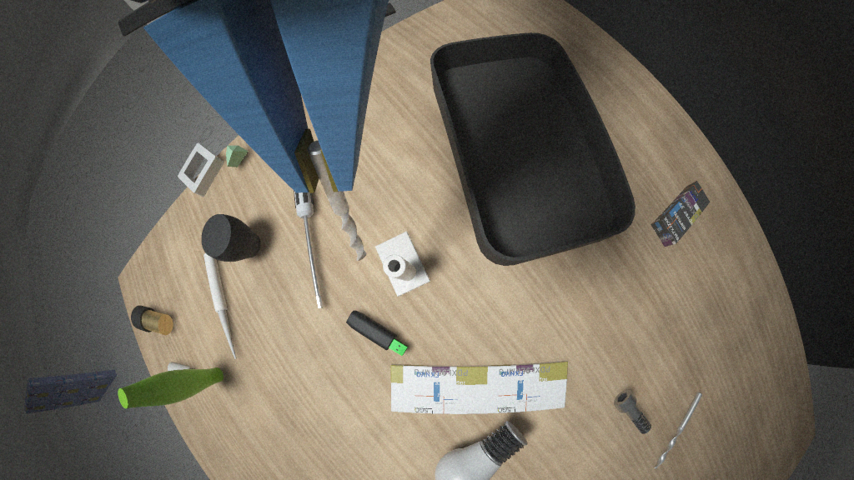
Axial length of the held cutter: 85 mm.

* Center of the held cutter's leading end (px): (361, 256)
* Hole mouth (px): (394, 265)
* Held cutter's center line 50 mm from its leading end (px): (339, 205)
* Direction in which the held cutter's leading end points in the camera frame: [0.00, 0.47, 0.88]
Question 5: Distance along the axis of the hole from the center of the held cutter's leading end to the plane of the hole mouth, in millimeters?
Can't tell exactly when looking along the axis: roughly 2 to 22 mm. A side view would settle it.
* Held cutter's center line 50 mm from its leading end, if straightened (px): (326, 241)
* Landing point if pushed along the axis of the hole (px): (370, 260)
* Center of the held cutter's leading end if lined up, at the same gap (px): (387, 262)
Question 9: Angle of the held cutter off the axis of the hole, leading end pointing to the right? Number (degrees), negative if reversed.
-4.7
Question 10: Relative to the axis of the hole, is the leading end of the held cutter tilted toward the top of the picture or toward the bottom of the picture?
Down
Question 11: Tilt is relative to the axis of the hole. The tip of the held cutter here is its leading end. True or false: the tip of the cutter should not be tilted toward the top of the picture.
False
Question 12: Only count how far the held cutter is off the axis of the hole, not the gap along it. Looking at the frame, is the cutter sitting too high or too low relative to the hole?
Too high
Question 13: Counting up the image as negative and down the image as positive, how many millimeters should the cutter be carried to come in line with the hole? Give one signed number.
+3.4 mm
